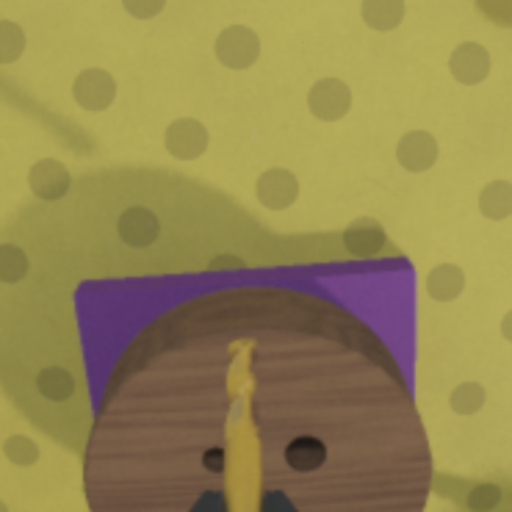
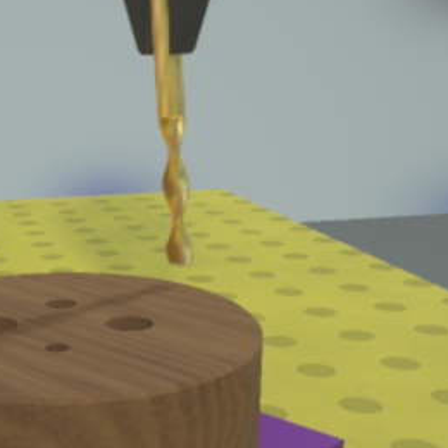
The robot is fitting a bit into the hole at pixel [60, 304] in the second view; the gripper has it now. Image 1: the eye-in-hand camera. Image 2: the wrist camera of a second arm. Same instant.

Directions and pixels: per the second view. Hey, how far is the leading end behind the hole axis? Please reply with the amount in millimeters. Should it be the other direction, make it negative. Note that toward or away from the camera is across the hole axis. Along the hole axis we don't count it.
+22
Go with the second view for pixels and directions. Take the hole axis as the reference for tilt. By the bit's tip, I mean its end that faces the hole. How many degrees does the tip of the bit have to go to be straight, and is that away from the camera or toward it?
4°, toward the camera
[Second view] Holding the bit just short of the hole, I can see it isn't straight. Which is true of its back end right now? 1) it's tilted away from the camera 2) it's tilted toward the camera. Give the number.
2
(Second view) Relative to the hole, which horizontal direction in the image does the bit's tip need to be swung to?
Left
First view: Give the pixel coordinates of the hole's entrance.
[216, 460]
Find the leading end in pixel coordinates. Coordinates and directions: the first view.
[242, 344]
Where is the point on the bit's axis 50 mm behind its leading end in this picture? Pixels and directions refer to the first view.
[243, 460]
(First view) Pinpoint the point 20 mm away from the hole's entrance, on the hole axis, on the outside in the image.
[215, 498]
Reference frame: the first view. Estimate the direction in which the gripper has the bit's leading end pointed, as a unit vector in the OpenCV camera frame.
[0.00, -0.38, 0.93]
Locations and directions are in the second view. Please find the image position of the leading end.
[180, 262]
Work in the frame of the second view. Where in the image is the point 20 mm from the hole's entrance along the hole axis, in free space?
[59, 236]
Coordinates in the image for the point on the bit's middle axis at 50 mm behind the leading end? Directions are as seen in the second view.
[170, 98]
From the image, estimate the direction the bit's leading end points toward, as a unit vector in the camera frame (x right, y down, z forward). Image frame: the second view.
[0.11, 0.94, 0.31]
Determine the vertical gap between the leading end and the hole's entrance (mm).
7 mm
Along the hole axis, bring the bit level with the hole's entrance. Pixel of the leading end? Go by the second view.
[179, 283]
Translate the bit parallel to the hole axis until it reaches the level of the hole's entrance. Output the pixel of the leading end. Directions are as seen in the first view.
[242, 334]
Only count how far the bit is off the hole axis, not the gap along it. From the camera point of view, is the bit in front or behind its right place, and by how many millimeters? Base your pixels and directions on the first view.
In front, 41 mm
